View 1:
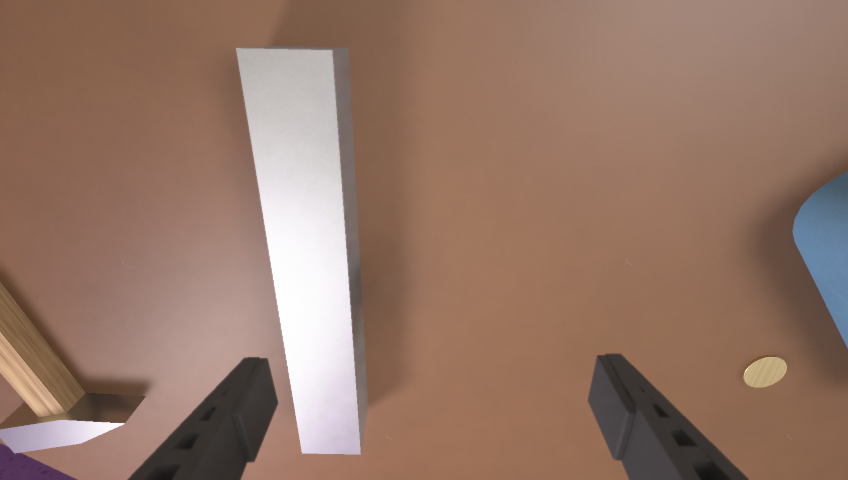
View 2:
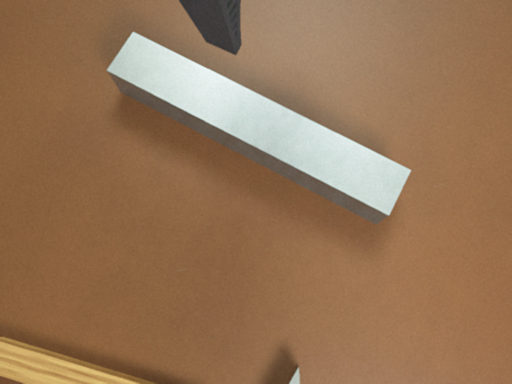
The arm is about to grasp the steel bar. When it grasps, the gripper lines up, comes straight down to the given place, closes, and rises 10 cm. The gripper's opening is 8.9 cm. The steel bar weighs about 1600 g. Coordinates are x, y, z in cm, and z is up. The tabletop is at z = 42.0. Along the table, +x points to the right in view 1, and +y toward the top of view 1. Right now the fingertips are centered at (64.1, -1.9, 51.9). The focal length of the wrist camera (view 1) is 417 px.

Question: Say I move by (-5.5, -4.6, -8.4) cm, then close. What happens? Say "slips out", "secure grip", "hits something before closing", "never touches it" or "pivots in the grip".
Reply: pivots in the grip
